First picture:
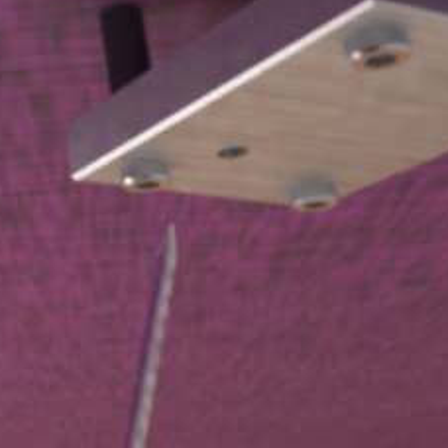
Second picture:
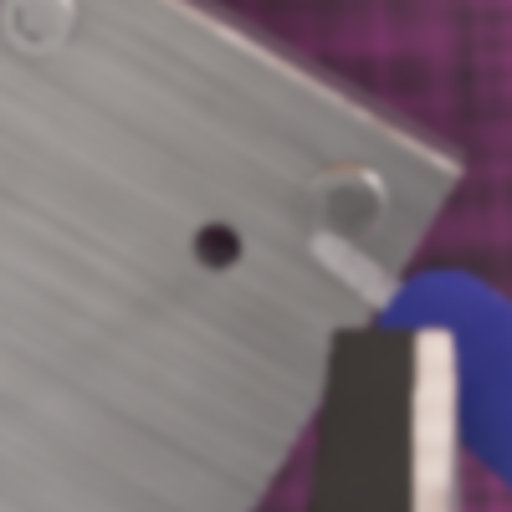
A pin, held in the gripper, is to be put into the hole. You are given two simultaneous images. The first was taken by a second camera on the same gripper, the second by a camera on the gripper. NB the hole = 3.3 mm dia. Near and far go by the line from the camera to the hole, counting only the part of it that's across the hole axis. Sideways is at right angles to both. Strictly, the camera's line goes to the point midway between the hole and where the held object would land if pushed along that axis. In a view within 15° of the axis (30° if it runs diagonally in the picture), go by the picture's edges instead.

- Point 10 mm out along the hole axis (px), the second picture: (197,288)
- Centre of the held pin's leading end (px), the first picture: (172,223)
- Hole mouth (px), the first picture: (232,152)
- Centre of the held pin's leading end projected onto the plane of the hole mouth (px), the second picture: (320,215)
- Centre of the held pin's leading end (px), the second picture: (313,237)
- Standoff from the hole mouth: 6 mm
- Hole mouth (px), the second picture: (217,246)
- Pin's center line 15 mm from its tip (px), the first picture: (142,396)
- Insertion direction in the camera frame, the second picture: [-0.02, -0.36, 0.93]
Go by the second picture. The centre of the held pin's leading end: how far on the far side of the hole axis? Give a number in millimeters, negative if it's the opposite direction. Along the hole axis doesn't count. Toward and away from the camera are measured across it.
-5
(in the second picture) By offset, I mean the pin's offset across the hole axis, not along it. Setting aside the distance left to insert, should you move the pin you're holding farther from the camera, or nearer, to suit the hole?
Farther
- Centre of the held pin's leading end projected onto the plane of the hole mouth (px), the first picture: (162,164)
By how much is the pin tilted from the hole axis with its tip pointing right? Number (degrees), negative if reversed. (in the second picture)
-18
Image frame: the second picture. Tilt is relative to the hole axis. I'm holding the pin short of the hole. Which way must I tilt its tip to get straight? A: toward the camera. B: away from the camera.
A
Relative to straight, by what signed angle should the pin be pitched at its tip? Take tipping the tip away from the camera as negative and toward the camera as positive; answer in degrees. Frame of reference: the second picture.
+10°
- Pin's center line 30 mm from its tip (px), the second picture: (461,353)
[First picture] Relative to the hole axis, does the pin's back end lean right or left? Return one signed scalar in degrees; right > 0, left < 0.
-21
